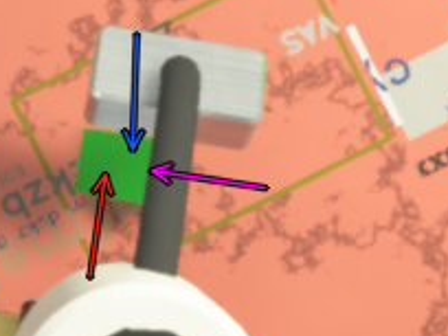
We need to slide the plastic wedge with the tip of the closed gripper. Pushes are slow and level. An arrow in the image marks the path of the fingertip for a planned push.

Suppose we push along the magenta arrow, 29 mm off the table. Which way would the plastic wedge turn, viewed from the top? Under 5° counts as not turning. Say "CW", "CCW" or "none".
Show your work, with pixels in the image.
The push goes from (265, 187) to (152, 170).
In the image, it goes mostly left.
The center of mass is at (132, 167). Projected to the push's height, it's at (136, 169).
The push's line passes through the center of mass.
Pushing left, through the center of mass, slides it with almost no turn.
Answer: none
